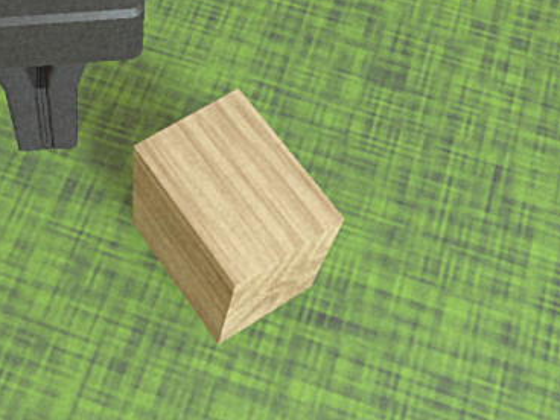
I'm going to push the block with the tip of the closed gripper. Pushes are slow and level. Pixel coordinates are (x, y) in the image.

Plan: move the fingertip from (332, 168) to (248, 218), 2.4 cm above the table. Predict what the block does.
It slides along with almost no turn.
